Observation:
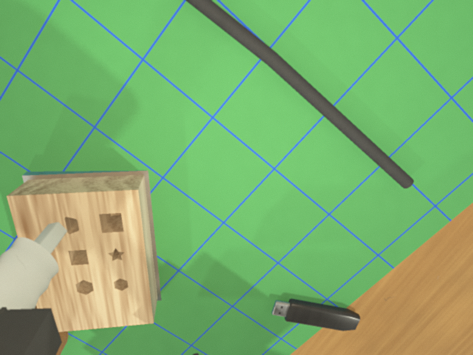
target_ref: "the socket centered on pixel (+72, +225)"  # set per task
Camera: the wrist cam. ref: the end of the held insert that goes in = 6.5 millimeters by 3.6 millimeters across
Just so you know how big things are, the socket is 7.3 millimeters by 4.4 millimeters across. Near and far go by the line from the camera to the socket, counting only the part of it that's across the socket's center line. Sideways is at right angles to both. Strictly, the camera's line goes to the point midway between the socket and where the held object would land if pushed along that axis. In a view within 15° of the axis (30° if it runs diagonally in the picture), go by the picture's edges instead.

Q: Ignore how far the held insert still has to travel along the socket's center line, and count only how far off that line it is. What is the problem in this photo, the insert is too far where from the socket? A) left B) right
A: A
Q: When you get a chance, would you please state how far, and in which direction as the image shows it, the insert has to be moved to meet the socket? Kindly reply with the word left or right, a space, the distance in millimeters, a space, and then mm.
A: right 3 mm
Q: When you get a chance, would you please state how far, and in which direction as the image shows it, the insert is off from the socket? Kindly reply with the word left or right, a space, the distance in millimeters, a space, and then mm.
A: left 3 mm
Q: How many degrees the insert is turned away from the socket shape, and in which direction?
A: 32° counterclockwise
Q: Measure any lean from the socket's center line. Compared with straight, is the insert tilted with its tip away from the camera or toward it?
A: It's tilted with its tip toward the camera.
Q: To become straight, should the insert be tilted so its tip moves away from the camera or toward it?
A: It should be tilted so its tip moves away from the camera.
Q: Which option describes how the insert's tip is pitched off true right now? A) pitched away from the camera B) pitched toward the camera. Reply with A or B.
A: B
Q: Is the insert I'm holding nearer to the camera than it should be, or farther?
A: It's nearer than it should be.
